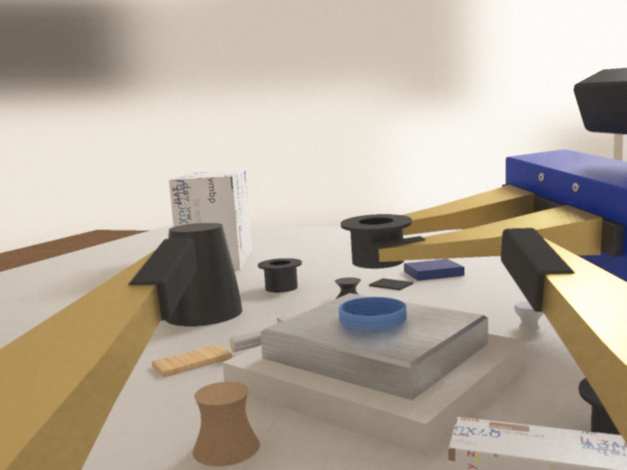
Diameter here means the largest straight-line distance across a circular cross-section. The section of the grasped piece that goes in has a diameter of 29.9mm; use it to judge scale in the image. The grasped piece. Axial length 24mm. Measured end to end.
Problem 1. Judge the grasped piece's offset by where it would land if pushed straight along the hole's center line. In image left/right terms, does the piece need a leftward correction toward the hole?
Yes
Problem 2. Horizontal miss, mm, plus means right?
4.3 mm
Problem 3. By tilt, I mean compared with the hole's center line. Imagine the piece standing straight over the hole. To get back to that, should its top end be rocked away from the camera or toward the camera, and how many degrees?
Away from the camera, 3 degrees.
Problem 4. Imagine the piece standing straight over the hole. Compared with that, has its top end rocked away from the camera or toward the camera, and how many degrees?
Toward the camera, 3 degrees.
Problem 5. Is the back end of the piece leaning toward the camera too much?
Yes
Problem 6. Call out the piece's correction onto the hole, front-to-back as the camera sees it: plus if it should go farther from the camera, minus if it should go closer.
-7.3 mm
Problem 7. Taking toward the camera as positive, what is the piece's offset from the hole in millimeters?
-7.3 mm
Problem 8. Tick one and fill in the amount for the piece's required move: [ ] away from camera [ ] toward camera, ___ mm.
Toward camera, 7.3 mm
